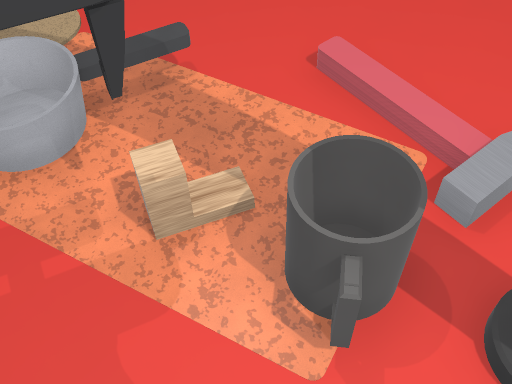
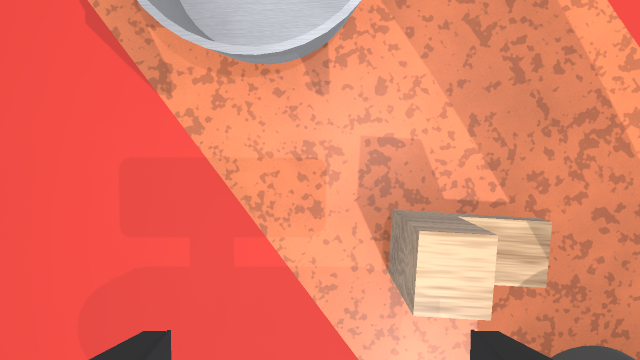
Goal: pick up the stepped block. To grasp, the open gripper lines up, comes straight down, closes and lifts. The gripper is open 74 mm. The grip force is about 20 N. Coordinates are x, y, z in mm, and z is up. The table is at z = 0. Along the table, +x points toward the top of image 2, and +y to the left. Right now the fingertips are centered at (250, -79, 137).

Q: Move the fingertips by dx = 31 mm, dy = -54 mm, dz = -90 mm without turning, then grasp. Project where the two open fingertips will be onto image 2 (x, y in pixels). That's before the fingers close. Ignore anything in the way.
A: (357, 194) and (522, 194)

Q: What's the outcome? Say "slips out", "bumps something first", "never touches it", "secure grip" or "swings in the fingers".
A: never touches it

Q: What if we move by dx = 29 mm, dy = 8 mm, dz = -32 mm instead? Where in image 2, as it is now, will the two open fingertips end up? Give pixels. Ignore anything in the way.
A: (179, 216) and (413, 216)

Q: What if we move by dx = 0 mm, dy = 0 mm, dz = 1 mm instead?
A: (170, 353) and (470, 353)

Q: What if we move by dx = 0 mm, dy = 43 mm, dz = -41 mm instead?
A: (87, 298) and (304, 297)

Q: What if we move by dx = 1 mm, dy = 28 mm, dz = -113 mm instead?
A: (191, 249) and (337, 249)

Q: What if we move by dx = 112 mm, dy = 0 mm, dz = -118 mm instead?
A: (246, 27) and (394, 26)
